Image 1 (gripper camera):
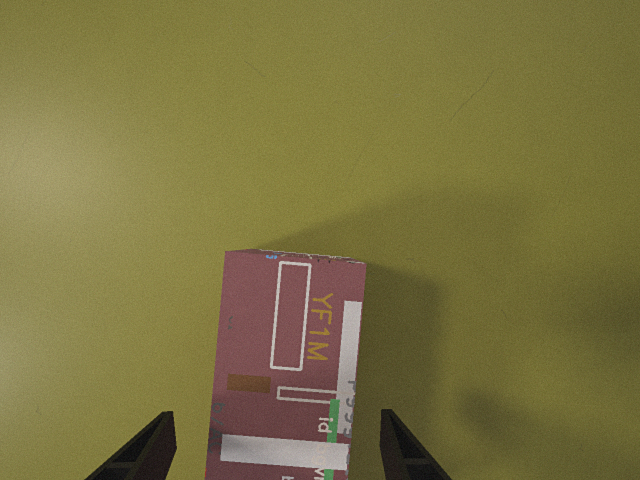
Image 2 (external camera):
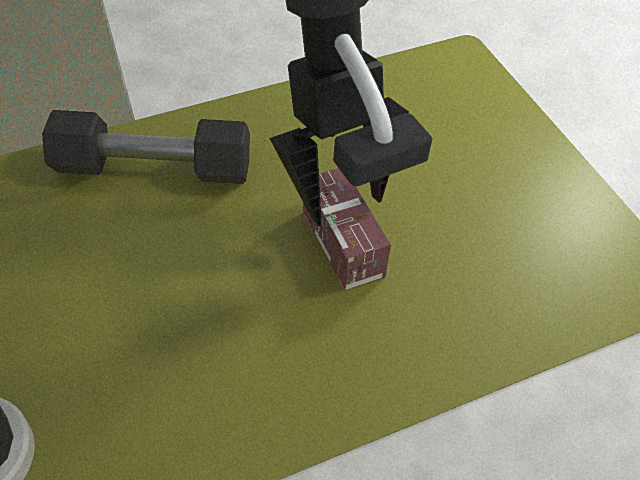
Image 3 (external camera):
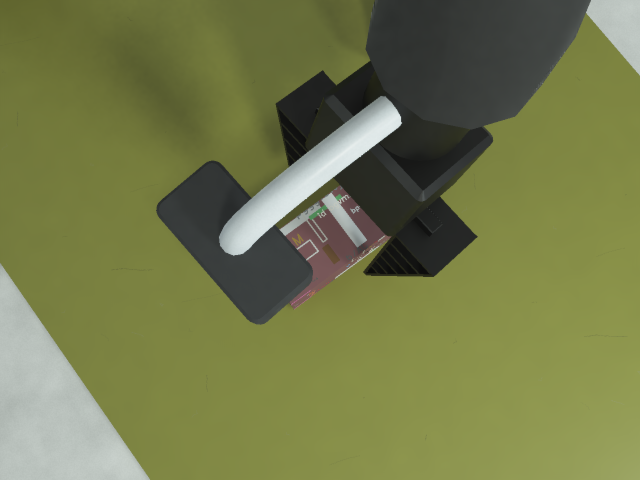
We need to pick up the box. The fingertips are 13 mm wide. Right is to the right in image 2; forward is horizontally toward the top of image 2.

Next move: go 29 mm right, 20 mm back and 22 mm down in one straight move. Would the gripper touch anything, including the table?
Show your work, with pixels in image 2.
Path of the gripper's tip: (347, 210) to (377, 243)
Height above the table: 51 mm to 29 mm
After 18 mm, a finger hits the box at (334, 239).
Answer: Yes.
